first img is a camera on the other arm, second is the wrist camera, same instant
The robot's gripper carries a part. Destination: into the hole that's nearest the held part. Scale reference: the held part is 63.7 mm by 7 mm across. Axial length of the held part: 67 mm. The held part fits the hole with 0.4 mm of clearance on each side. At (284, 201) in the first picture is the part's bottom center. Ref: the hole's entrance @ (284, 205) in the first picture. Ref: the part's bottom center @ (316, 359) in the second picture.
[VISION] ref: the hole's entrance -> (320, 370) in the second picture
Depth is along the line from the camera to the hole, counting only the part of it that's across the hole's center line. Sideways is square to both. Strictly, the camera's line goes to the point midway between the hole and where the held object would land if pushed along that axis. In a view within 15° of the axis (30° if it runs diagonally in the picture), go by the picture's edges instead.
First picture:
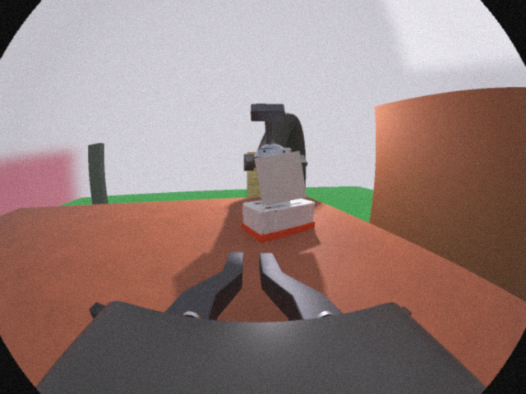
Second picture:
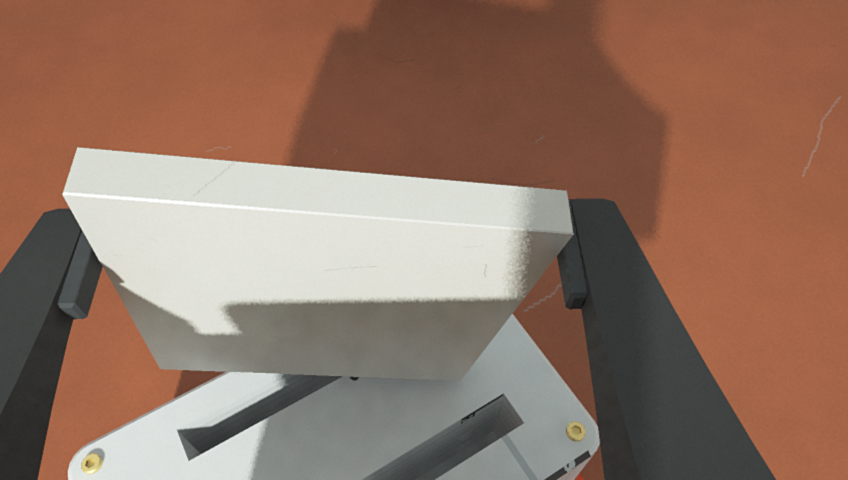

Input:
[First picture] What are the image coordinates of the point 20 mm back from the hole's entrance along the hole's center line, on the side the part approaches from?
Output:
(285, 191)

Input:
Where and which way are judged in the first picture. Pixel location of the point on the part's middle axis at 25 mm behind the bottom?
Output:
(281, 184)

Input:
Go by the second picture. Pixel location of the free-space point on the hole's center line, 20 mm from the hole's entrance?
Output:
(307, 331)

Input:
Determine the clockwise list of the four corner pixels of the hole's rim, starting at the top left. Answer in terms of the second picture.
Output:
(176, 429), (433, 292), (450, 317), (188, 461)

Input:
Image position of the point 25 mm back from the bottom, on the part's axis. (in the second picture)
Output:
(321, 315)

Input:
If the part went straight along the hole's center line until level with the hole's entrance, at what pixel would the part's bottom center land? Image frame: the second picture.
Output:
(320, 370)

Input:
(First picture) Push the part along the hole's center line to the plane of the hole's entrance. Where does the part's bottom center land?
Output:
(284, 205)

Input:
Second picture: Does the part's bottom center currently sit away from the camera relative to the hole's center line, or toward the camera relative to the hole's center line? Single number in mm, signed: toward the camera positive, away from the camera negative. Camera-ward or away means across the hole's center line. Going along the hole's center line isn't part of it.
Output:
0.0

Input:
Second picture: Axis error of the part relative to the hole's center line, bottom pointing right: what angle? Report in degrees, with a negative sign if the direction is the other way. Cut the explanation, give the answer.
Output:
-8

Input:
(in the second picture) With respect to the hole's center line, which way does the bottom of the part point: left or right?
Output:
left

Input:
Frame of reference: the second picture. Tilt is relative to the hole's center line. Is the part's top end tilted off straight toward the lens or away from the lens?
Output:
Toward the lens, 8 degrees.

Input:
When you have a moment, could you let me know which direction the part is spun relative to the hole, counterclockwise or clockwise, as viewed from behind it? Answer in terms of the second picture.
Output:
Clockwise

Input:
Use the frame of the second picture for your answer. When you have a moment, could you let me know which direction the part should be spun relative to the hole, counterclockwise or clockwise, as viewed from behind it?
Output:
Counterclockwise
